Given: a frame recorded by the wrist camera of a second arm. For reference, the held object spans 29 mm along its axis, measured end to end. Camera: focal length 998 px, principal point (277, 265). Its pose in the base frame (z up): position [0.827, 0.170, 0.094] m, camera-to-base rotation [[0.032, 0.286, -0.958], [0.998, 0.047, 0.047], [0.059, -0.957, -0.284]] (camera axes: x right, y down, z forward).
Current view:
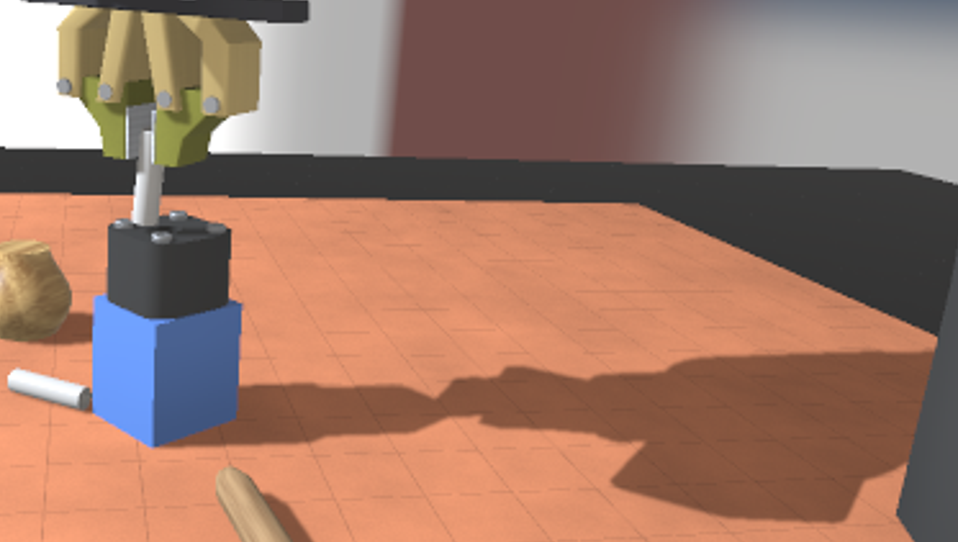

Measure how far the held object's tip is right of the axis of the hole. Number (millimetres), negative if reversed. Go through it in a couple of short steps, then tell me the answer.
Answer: Leading end at (145, 221), hole at (169, 228)
Gap along the axis ≈ 2.8 mm
Pushed straight in, it lands at (144, 230)
Its miss has a component of 24.7 px left
Scale that way ≈ 3.28 px/mm
Offset = 24.7 / 3.28 = 7.5 mm
Answer: -7.5

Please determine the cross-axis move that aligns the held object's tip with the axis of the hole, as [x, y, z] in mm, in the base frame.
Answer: [-3.6, 7.3, 0.0]

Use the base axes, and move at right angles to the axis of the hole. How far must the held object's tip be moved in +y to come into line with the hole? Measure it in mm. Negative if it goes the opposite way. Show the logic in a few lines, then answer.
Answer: Move right ≈ 7.5 mm, along [-0.08, 1.00, 0.00]
Move away from the camera ≈ 3.1 mm, along [-1.00, -0.08, 0.00]
y: 7.5 × 1.0 + 3.1 × -0.08 = 7.3 mm
Answer: 7.3

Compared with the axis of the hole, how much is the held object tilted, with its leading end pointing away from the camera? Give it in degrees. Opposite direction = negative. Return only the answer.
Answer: 4

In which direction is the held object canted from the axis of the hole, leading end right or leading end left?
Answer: left

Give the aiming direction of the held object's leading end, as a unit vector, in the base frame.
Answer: [-0.07, -0.09, -0.99]
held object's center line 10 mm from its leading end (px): (148, 190)
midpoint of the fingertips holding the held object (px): (155, 157)
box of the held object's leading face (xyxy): [132, 217, 157, 226]
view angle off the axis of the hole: 75°
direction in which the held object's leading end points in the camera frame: [-0.15, 0.93, 0.35]
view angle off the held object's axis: 71°
